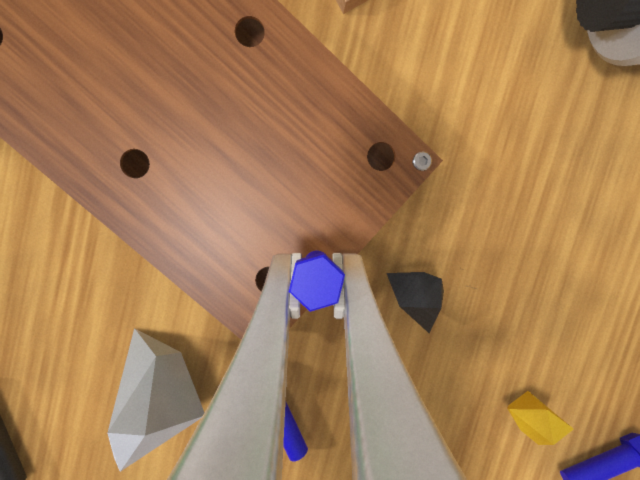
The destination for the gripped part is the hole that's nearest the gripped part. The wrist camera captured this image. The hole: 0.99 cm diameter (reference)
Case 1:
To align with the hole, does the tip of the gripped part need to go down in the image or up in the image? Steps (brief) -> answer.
Tip at (316, 263), hole at (269, 280)
Gap along the axis ≈ 6.5 mm
Pushed straight in, it lands at (316, 259)
Its miss has a component of 20.0 px up in the image
Scale that way ≈ 2.79 px/mm
Offset = 20.0 / 2.79 = 7.2 mm
Answer: Down
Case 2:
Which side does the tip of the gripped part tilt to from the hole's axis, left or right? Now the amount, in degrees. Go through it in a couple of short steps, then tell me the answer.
Tip at (316, 263)
30 mm back along its center line: (316, 278)
If it were straight, that would be at (322, 283)
The difference has a component of 5.3 px left
At about 3.98 px/mm, that's 5.3 / 3.98 = 1.3 mm
Its tail end leans asin(1.3 / 30) = 2° that way, so its tip points right
Answer: Right, 2 degrees
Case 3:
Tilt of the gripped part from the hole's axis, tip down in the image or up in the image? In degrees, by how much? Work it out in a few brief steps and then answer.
Tip at (316, 263)
30 mm back along its center line: (316, 278)
If it were straight, that would be at (322, 283)
The difference has a component of 4.9 px up in the image
At about 3.93 px/mm, that's 4.9 / 3.93 = 1.2 mm
Its tail end leans asin(1.2 / 30) = 2° that way, so its tip points down in the image
Answer: Down, 2 degrees
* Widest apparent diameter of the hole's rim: 28 px
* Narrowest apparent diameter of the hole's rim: 27 px
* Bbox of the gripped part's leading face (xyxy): [304, 250, 329, 275]
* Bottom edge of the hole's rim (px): (269, 294)
